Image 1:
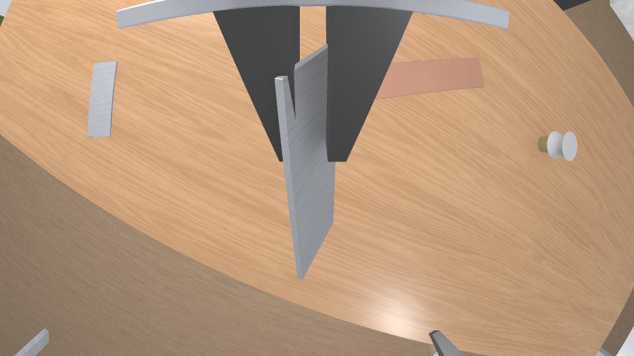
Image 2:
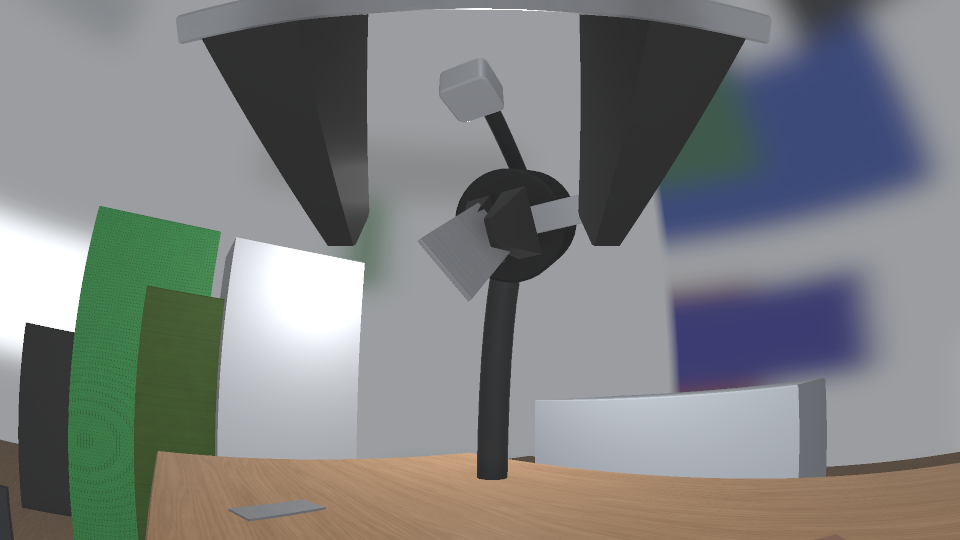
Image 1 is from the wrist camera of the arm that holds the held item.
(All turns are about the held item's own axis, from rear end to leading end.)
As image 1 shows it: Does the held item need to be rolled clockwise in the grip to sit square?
No
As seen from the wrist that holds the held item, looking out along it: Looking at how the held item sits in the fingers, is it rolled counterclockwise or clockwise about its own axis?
Clockwise
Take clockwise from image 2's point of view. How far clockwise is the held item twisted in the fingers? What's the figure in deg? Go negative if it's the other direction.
-24.4
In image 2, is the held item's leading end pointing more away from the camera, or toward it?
Toward
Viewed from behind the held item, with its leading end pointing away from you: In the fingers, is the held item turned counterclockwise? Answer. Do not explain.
No
